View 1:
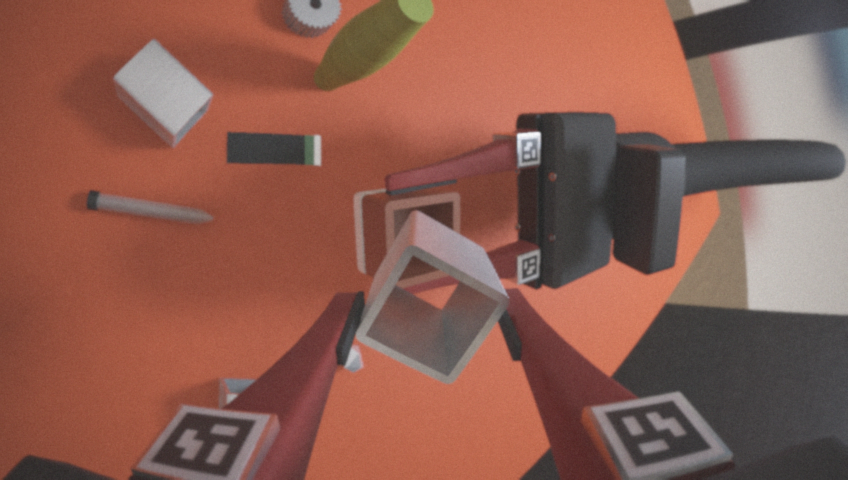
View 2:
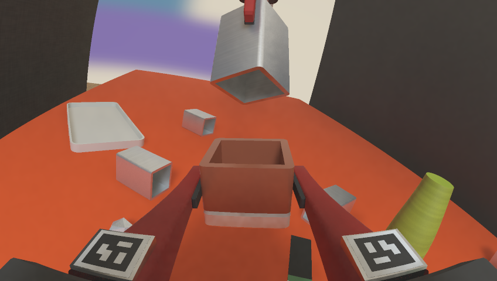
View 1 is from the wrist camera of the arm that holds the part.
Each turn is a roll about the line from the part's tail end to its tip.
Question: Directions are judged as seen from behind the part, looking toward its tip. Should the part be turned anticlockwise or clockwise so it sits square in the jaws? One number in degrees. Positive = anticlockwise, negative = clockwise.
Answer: 31
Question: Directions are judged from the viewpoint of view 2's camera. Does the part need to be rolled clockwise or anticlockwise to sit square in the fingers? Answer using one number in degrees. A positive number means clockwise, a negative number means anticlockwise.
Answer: 31
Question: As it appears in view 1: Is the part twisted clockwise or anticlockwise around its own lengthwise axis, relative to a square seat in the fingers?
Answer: clockwise
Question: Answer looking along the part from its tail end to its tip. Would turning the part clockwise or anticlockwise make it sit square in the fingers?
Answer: anticlockwise
